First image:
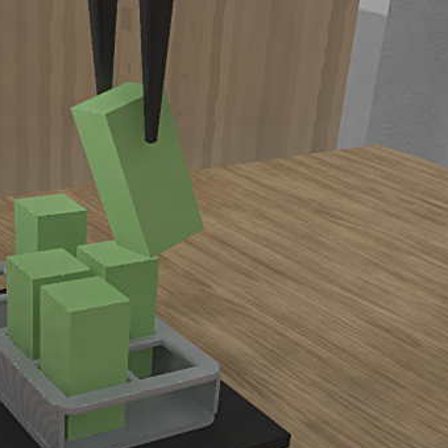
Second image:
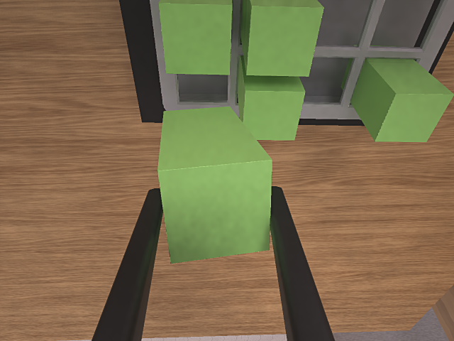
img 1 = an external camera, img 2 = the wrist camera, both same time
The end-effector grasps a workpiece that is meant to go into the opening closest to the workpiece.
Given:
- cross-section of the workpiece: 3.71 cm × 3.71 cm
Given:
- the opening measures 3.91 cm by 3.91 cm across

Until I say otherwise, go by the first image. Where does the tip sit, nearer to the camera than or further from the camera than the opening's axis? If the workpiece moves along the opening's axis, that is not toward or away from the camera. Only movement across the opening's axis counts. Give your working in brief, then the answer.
The first image: tip at (159, 237), opening at (152, 357)
The second image: tip at (199, 140), opening at (202, 80)
Let g be the gap along the axis, d the offset away from the first image's camera, and s the offset to the right in the first image
s ≈ -0.4 mm
In the first image it looks 67.6 mm out along the axis: 0.89 g + 0.46 d = 67.6
In the second image it looks 1.3 mm across the axis (right is positive): 0.89 d - 0.45 s = 1.3
Solving: g = 75.3 mm, d = 1.3 mm
Final answer: further
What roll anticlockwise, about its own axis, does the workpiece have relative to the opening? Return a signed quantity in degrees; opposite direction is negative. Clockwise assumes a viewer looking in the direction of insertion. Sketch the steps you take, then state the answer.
Across its tip, its midline runs from (133, 251) to (185, 223)
Matched to the opening, that would run from (132, 251) to (186, 223)
So it's rolled about 2° anticlockwise
Final answer: 2
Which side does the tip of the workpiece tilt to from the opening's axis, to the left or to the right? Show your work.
Tip at (159, 237)
50 mm back along its center line: (134, 154)
If it were straight, that would be at (165, 149)
The difference has a component of 31.3 px to the left
At about 1.86 px/mm, that's 31.3 / 1.86 = 16.8 mm
Its tail end leans asin(16.8 / 50) = 20° that way, so its tip points to the right
Final answer: right
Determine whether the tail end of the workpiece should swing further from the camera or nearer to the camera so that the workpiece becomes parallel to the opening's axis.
further
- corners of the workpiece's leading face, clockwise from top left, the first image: (116, 245), (168, 217), (204, 229), (150, 258)
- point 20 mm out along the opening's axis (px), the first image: (154, 327)
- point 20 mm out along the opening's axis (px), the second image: (201, 93)
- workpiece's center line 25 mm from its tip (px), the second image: (203, 155)
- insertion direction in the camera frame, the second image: [-0.02, -0.67, 0.74]
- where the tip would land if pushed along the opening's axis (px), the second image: (204, 81)
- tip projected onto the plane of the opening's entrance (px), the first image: (151, 356)
